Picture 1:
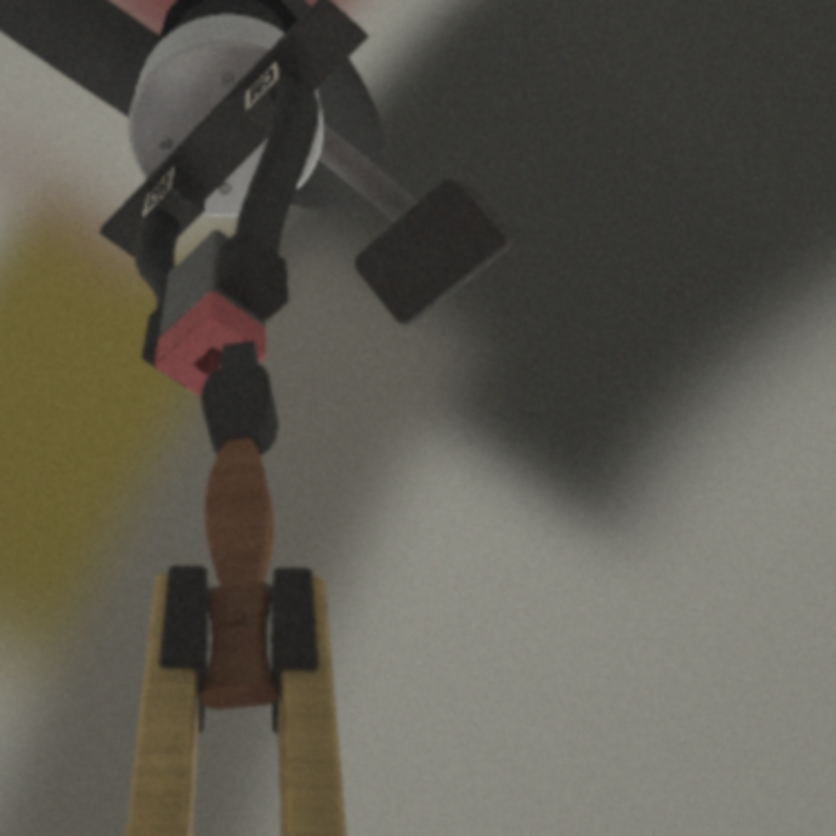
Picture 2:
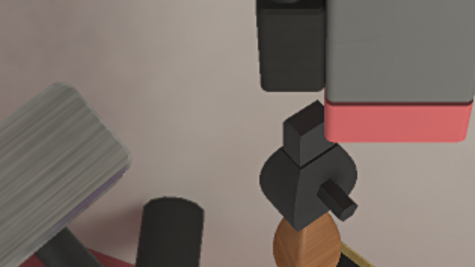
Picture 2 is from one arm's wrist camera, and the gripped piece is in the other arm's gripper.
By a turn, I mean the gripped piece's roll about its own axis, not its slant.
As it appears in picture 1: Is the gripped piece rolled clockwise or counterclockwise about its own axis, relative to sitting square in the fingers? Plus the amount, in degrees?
counterclockwise, 11°
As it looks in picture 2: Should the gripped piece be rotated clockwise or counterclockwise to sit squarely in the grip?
counterclockwise
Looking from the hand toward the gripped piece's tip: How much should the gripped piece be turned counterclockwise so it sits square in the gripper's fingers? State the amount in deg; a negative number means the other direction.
-11
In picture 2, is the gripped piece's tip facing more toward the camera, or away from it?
toward
